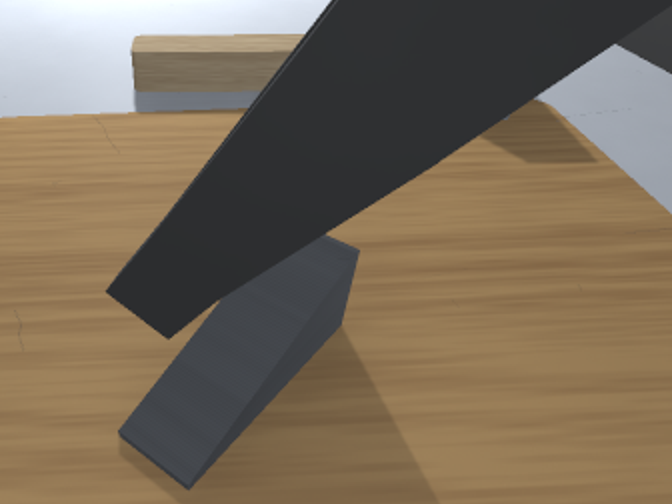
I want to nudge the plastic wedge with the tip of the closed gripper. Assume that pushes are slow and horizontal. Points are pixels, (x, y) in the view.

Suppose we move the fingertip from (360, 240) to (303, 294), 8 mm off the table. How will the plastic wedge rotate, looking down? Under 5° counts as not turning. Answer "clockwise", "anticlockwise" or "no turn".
no turn
